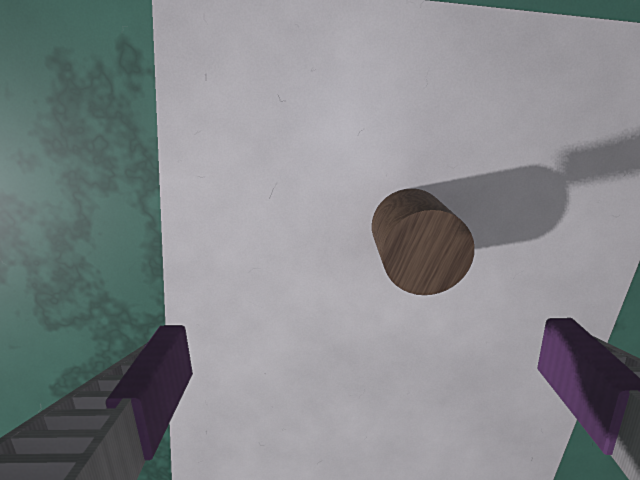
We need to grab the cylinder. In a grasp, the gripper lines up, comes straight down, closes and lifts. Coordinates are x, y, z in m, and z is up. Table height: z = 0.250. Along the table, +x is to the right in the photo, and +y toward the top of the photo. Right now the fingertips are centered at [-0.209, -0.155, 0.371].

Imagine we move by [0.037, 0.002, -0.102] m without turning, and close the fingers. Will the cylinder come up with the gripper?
Yes

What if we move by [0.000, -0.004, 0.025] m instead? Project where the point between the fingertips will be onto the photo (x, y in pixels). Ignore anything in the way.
[374, 424]

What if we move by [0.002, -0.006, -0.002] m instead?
[369, 358]

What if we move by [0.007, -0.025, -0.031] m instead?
[370, 354]
